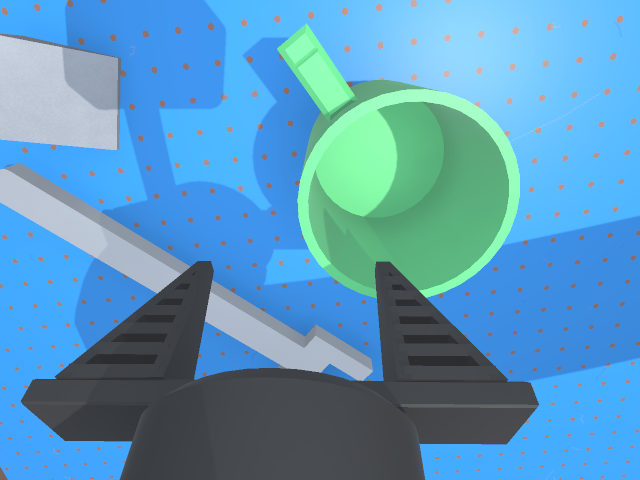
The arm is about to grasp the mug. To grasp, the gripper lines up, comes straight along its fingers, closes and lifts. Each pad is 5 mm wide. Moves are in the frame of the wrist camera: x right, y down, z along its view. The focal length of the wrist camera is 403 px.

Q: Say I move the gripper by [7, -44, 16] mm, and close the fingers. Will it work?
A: Yes.
